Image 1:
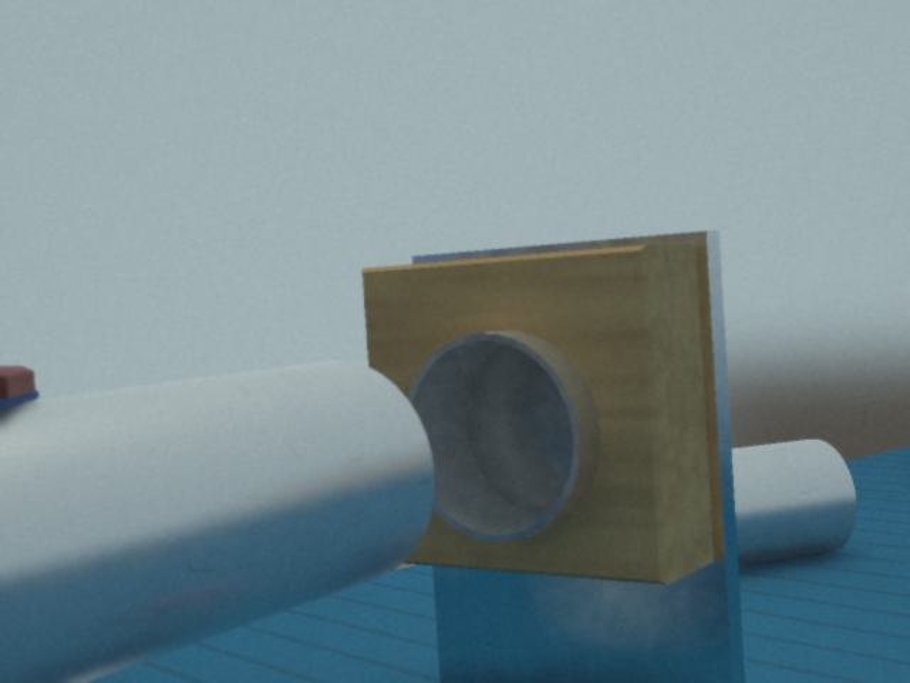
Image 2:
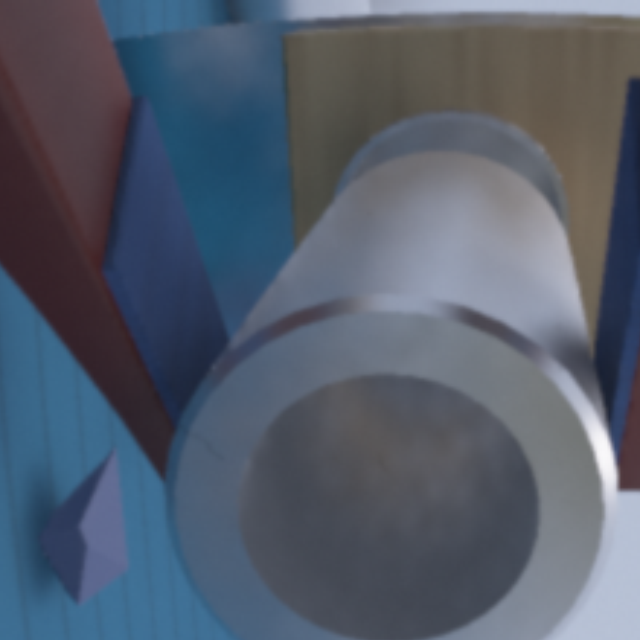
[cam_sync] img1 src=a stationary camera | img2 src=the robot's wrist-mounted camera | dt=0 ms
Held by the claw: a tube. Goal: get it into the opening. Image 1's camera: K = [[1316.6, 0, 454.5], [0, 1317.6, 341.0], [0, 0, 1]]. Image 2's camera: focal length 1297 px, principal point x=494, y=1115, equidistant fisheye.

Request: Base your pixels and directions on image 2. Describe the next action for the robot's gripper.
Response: It's lined up and straight, so guide it straight in.

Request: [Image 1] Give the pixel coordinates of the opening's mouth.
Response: x=488, y=437

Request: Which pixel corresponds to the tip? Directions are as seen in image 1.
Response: x=344, y=470

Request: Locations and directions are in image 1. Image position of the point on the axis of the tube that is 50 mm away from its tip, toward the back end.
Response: x=86, y=533

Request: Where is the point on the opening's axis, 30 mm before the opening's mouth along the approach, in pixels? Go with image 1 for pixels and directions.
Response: x=385, y=461

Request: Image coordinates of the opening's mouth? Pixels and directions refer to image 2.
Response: x=449, y=222

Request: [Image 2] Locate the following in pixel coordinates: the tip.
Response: x=440, y=272

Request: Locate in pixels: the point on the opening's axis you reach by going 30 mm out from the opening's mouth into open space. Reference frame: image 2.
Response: x=442, y=257

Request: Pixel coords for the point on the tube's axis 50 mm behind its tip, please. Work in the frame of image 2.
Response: x=416, y=376

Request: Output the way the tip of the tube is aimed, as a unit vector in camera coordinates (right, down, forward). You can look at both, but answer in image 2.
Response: [0.01, -0.76, 0.65]

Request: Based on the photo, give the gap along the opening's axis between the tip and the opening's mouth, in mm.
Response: 40.2 mm

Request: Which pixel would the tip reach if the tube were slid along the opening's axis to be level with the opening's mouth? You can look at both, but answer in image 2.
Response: x=450, y=221

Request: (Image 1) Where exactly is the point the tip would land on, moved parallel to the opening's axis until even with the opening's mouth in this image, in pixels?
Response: x=487, y=437
